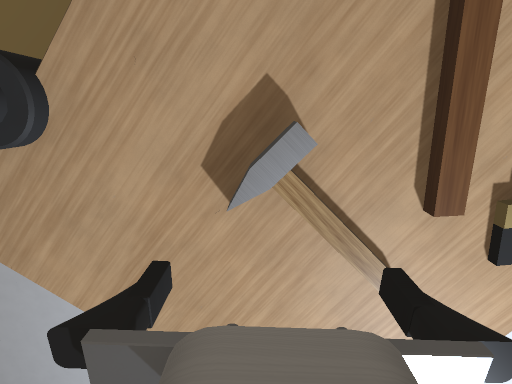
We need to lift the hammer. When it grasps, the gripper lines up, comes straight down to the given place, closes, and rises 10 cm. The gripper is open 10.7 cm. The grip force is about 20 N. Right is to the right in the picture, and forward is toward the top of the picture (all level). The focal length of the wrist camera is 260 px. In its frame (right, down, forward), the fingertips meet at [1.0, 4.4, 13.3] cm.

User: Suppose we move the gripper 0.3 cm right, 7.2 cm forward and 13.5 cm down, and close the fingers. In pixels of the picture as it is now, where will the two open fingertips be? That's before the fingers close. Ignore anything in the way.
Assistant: [215, 120] and [330, 123]

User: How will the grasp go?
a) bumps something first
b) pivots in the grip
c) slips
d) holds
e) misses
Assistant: c
